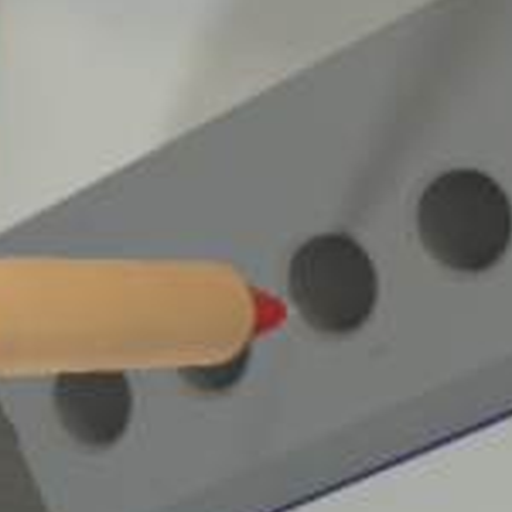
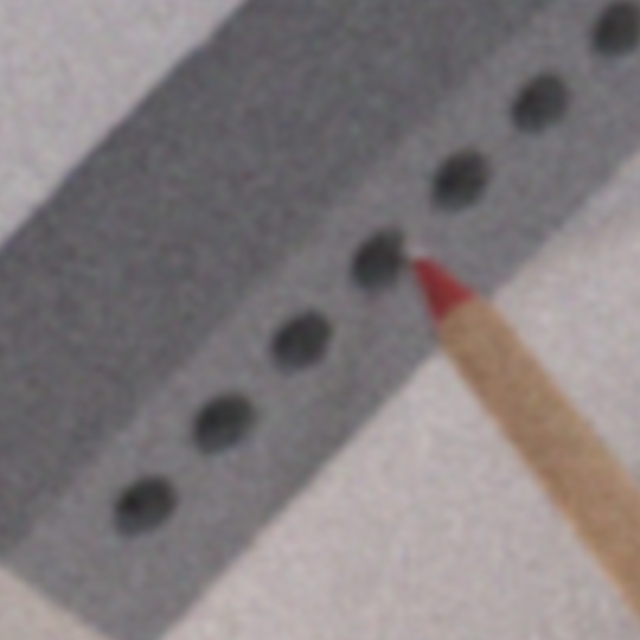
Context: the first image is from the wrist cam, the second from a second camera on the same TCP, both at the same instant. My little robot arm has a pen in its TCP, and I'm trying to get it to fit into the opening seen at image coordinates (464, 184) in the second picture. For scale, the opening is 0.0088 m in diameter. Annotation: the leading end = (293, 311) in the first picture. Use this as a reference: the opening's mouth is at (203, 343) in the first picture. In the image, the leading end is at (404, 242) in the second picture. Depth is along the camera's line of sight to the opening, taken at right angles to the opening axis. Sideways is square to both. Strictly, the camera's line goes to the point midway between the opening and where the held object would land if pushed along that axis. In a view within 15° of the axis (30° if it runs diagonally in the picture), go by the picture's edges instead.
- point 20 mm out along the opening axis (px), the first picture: (76, 359)
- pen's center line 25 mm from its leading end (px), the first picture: (175, 313)
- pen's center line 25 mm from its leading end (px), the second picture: (493, 360)
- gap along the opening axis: 1.1 mm
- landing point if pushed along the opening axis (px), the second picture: (400, 238)
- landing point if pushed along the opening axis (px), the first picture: (300, 310)
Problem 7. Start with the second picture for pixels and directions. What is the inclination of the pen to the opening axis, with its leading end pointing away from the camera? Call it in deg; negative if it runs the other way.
2
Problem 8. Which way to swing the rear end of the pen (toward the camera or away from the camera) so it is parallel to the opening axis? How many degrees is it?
2 degrees away
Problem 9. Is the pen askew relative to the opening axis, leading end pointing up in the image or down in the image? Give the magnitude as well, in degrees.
9 degrees up
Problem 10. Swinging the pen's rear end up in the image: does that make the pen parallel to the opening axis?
yes
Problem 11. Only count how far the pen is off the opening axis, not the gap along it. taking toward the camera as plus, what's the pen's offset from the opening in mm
+2.8 mm
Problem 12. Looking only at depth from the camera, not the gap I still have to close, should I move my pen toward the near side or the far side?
Toward the far side.
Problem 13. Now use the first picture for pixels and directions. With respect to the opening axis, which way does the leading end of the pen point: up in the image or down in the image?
down
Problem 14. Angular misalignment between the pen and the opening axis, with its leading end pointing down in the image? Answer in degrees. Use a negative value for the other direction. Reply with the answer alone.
2
